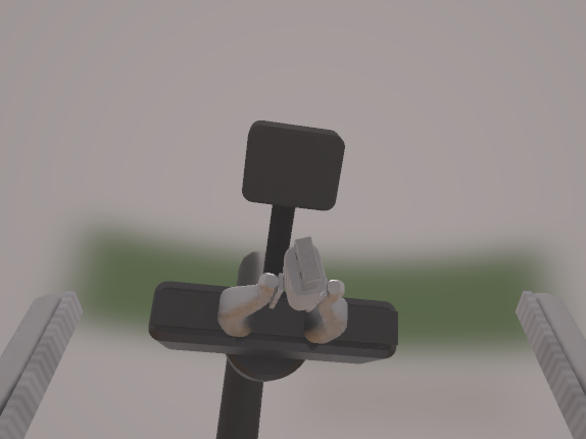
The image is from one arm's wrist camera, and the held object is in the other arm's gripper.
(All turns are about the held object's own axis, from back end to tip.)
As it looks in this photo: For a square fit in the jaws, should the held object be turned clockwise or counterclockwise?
Clockwise
